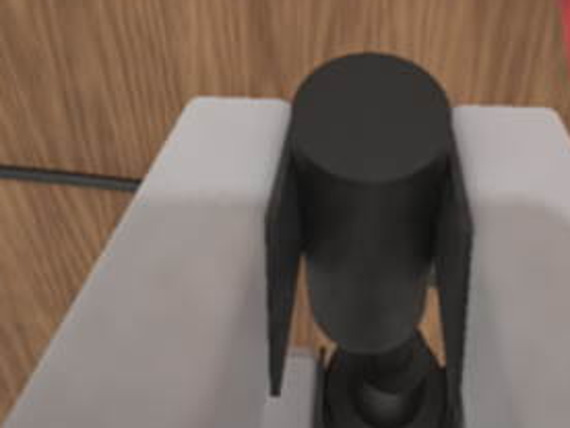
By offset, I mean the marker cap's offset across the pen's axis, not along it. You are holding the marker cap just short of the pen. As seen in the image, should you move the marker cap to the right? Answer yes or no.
Yes
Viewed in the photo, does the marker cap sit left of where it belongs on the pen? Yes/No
Yes
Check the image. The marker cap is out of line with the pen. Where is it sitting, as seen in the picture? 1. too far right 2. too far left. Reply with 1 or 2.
2
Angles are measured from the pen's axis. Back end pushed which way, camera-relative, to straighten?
Away from the camera.
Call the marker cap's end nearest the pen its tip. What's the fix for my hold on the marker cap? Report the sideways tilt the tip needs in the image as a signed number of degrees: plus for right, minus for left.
-2.6°
